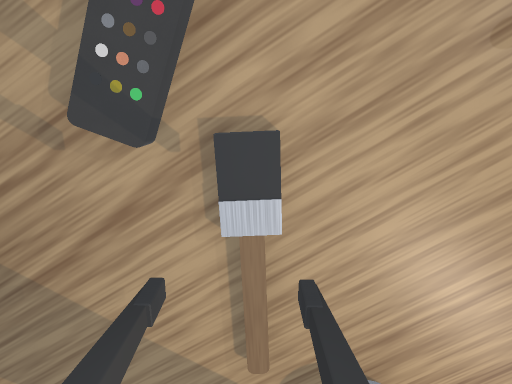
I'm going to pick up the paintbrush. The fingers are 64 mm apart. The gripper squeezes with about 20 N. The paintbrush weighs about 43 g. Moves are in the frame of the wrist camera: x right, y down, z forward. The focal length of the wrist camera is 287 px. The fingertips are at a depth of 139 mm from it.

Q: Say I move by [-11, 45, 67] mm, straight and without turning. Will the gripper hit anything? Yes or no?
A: No
